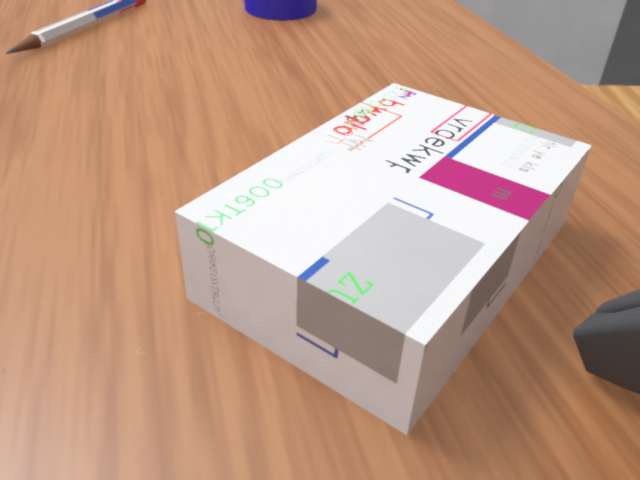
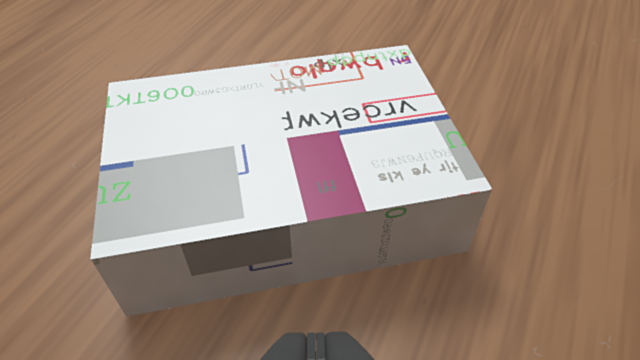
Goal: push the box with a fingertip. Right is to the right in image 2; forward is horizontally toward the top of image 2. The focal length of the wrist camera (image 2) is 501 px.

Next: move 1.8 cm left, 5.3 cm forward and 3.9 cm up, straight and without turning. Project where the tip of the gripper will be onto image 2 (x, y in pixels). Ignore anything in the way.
(254, 125)

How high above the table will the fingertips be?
4.6 cm

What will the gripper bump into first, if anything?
The box

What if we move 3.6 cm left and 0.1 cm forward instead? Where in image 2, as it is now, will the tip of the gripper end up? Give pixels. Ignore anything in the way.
(189, 347)
